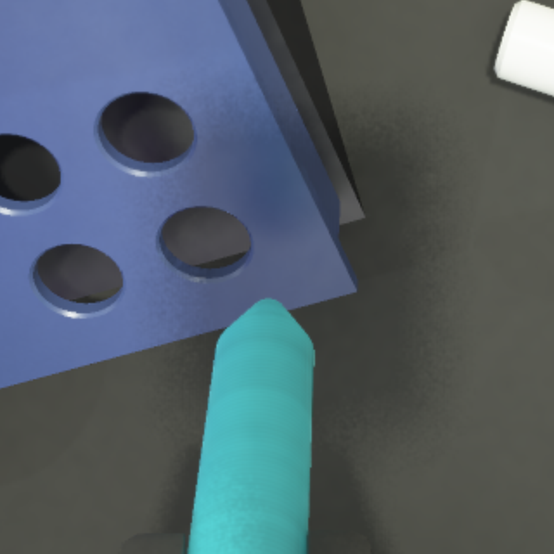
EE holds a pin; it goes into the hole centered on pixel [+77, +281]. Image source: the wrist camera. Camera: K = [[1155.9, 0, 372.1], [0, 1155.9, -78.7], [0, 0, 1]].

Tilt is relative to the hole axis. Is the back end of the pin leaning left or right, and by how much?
Right, 2°

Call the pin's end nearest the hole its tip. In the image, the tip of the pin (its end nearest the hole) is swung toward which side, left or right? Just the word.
left

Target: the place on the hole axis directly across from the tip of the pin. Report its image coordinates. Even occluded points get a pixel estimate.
[59, 333]

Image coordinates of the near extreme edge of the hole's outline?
[83, 247]

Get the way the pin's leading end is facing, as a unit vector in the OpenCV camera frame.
[-0.02, -0.41, 0.91]

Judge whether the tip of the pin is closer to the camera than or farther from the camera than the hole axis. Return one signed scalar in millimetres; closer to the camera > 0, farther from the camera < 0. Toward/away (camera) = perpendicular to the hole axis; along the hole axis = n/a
11.5

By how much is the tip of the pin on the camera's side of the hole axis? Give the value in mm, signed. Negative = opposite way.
11.5

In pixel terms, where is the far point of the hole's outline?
[70, 314]

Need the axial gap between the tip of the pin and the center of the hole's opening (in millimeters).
10.2

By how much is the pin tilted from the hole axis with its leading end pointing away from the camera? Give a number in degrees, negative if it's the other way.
1

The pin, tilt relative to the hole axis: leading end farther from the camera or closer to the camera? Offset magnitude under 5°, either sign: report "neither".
neither

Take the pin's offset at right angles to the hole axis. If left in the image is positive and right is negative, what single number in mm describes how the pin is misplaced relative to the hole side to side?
-27.4 mm

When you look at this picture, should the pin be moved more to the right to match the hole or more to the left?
left

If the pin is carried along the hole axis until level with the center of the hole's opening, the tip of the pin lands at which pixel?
[275, 260]

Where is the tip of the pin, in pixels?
[268, 311]
